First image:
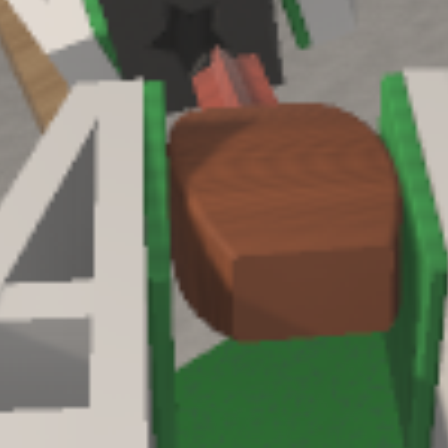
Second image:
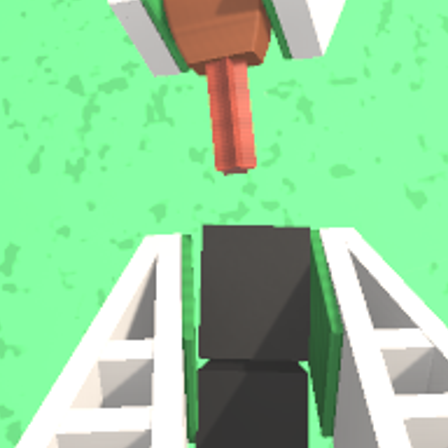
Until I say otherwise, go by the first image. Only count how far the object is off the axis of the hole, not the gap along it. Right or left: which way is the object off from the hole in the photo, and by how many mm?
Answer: Right, 3 mm
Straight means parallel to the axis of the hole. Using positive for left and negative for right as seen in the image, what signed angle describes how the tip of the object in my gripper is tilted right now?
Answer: 7°
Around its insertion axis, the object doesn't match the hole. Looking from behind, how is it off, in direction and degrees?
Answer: Clockwise by 15°
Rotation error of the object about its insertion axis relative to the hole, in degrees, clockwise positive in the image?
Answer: +15
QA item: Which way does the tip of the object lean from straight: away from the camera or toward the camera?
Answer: The tip leans 2° away from the camera.
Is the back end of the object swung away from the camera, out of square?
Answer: No
